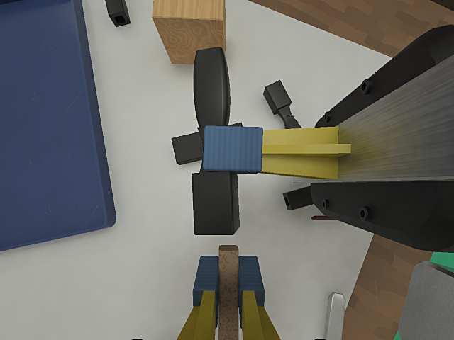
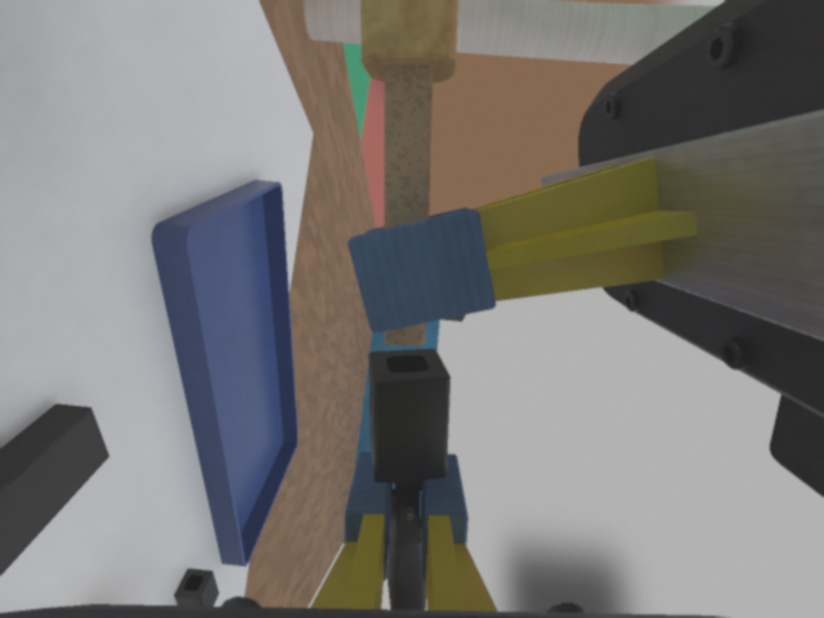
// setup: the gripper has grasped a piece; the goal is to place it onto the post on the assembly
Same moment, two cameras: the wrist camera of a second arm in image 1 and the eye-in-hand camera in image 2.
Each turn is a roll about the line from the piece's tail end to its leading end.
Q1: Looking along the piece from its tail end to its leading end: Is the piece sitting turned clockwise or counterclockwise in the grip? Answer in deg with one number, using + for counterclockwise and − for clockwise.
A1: -9
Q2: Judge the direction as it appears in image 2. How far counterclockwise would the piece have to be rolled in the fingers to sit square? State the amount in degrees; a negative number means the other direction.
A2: -9
